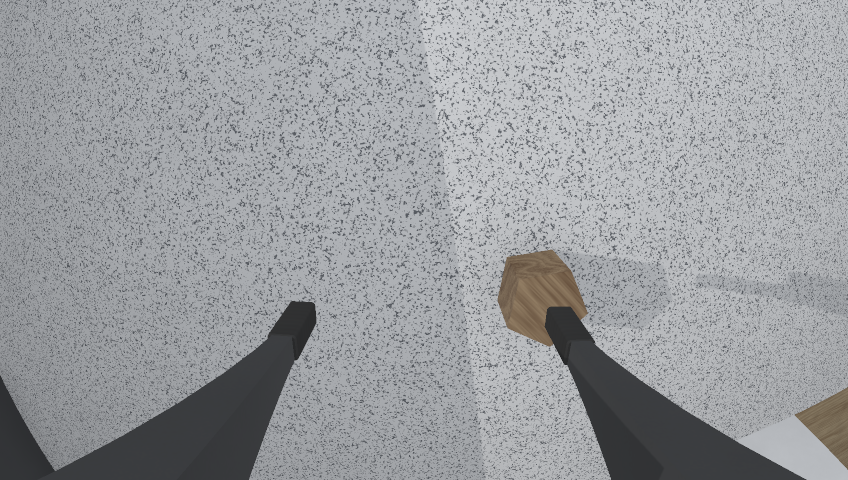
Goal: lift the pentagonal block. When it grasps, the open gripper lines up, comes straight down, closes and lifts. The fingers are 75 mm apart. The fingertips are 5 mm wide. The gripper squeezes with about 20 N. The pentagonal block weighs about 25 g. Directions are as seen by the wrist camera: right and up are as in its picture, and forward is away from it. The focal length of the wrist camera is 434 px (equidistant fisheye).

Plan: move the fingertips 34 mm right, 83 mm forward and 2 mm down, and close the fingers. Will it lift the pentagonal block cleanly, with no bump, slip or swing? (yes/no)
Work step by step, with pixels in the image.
Open fingertips: (422, 290) and (563, 291)
Their height above the table: 20 mm
Way in: a finger hits the pentagonal block at (572, 308).
Answer: no
